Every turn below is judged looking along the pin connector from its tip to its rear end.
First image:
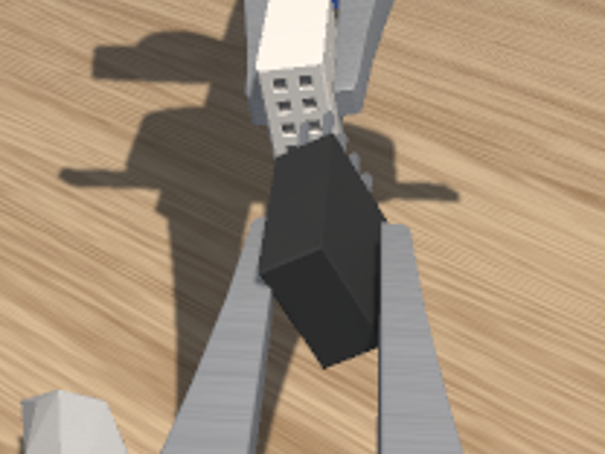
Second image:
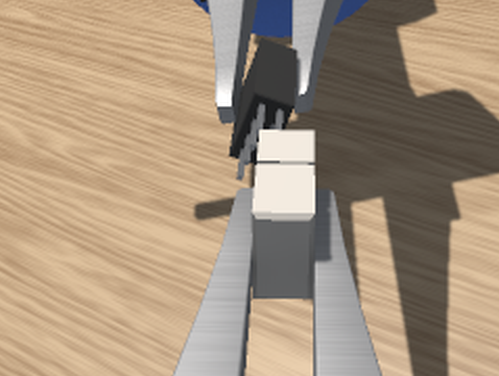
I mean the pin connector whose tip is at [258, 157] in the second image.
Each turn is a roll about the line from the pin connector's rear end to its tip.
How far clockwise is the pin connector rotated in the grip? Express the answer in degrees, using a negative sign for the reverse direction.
30.2
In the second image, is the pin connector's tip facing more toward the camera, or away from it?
Toward
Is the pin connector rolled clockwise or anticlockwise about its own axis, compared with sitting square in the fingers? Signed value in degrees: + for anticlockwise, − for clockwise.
-30.2
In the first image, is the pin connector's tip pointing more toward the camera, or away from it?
Away
